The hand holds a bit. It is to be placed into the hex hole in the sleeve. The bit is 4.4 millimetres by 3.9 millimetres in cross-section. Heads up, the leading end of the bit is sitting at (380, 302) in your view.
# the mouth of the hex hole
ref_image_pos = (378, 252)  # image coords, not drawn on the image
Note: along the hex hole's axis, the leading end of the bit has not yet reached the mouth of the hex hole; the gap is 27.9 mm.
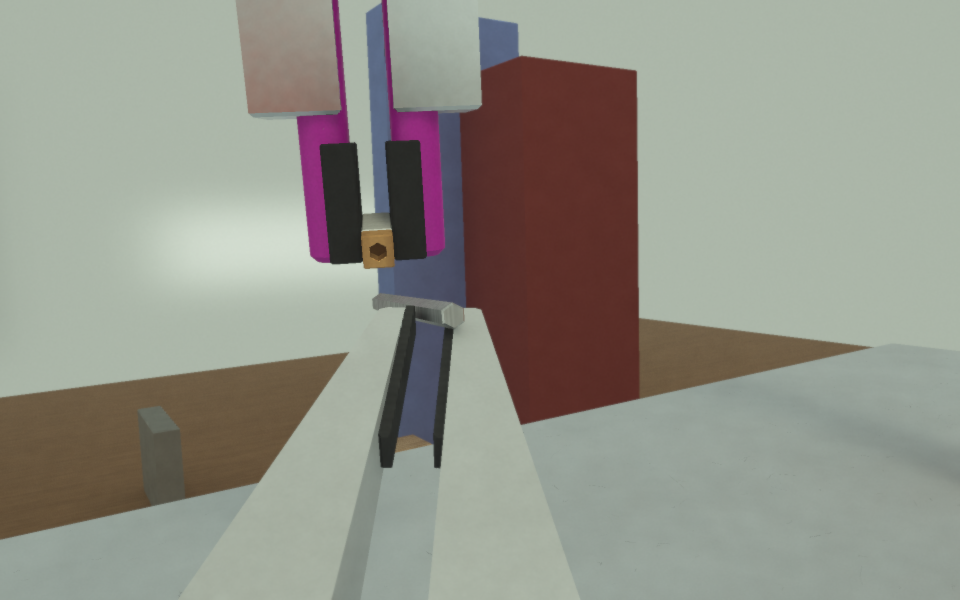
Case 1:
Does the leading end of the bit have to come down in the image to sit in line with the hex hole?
no

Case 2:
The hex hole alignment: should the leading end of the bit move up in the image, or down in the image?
up

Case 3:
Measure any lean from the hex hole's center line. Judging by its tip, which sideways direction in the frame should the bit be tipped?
Right

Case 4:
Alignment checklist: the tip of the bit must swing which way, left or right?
right

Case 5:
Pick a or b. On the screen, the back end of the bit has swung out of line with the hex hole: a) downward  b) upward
b

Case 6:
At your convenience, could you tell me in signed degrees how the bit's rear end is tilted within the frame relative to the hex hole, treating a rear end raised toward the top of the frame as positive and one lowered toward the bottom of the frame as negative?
+14°
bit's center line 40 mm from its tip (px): (435, 312)
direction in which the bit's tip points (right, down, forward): [-0.37, -0.04, 0.93]
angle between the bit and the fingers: 33°
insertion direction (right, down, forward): [-0.15, -0.31, 0.94]
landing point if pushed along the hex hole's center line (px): (379, 270)
